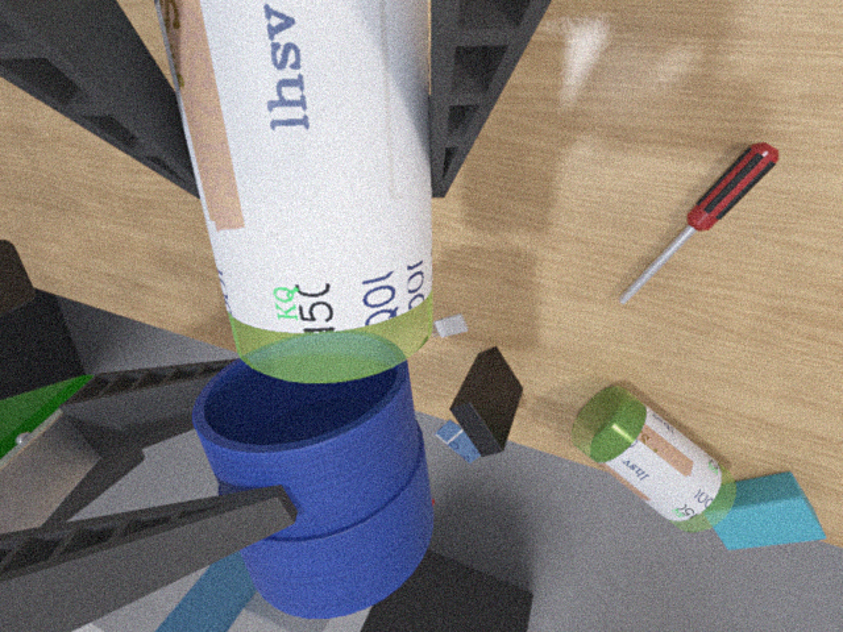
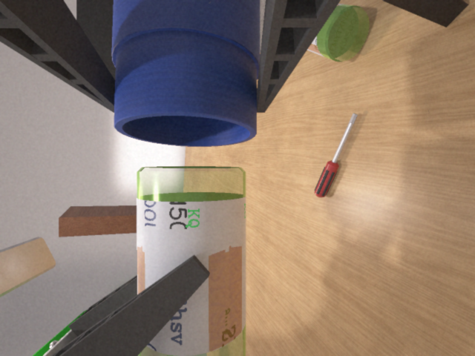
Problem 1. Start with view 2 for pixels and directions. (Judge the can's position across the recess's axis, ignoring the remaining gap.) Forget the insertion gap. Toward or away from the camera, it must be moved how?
Toward the camera
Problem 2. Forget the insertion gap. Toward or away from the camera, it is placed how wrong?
Too far away from the camera
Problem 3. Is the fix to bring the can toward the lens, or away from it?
Toward the lens, 12 mm.
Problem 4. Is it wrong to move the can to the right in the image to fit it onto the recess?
Yes
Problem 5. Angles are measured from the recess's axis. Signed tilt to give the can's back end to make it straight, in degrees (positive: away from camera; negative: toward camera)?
-4°
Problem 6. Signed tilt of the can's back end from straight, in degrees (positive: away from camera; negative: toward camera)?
+4°
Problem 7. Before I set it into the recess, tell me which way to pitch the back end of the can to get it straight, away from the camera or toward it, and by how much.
Toward the camera by 4°
